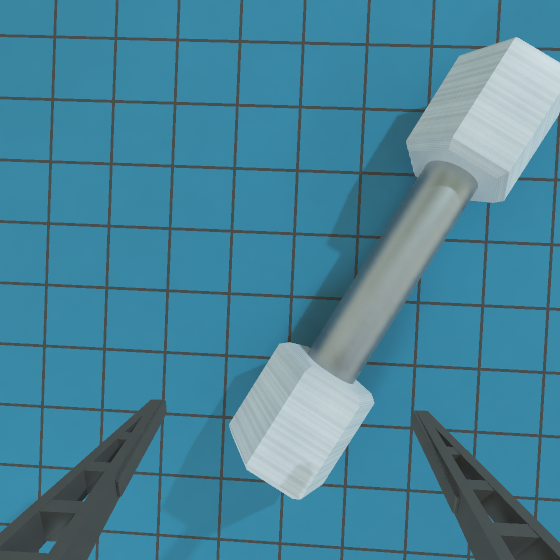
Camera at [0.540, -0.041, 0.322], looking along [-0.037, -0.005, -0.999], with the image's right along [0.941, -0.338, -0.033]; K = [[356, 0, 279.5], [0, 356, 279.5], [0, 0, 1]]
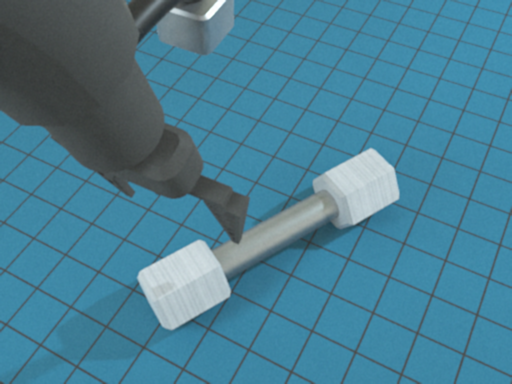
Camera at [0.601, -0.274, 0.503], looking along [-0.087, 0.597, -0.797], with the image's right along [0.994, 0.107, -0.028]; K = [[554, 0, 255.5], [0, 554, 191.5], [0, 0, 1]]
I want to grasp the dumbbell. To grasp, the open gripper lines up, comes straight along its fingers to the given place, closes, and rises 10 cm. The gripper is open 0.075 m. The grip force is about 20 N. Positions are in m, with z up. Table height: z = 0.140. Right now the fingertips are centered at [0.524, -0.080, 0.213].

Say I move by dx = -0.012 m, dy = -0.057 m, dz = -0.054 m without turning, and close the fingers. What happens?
The fingers miss it, and close on air.
